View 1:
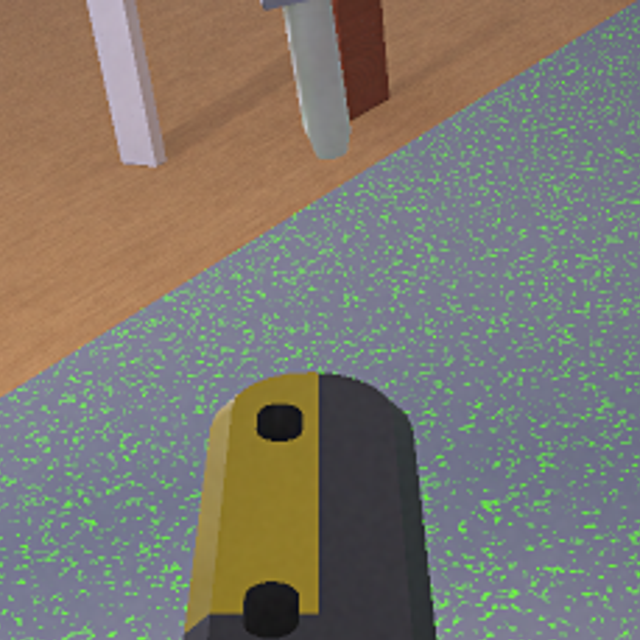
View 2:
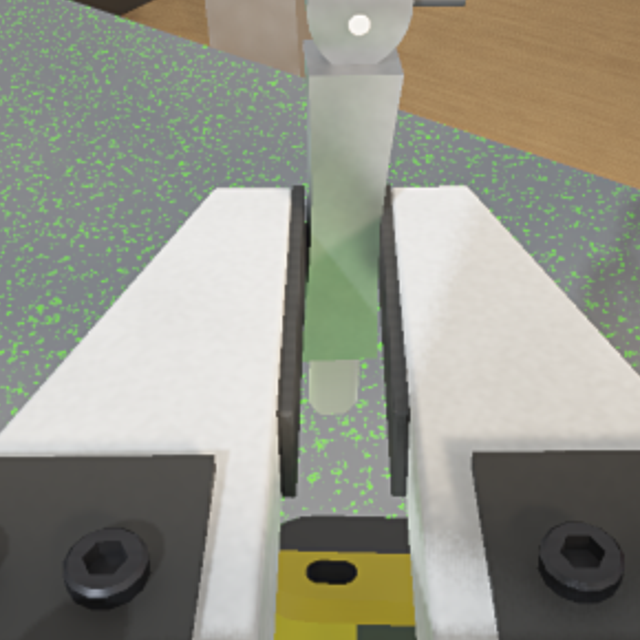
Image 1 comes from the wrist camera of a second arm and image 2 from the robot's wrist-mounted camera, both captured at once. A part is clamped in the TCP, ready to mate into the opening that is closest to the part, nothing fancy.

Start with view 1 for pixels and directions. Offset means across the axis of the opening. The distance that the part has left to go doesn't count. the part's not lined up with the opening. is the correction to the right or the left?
to the left

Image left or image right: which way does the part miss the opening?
Image right

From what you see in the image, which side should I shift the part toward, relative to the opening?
The left

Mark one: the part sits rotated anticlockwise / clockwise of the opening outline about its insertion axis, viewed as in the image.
anticlockwise

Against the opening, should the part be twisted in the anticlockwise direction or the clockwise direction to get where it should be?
clockwise

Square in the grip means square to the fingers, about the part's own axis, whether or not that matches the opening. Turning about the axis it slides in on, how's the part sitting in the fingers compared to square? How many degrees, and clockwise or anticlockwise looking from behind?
5 degrees anticlockwise

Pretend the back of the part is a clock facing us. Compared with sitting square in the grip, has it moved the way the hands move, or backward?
It has moved backward, 5°.

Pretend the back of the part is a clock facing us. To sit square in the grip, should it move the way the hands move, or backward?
It should move the way the hands move, 5°.

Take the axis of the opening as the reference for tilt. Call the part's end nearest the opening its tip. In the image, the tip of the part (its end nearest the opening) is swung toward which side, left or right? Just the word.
right

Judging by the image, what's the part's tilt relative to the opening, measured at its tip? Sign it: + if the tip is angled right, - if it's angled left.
10°

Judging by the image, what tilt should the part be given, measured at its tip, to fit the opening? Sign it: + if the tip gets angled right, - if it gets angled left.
-10°

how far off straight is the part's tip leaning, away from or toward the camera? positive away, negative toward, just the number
+3°
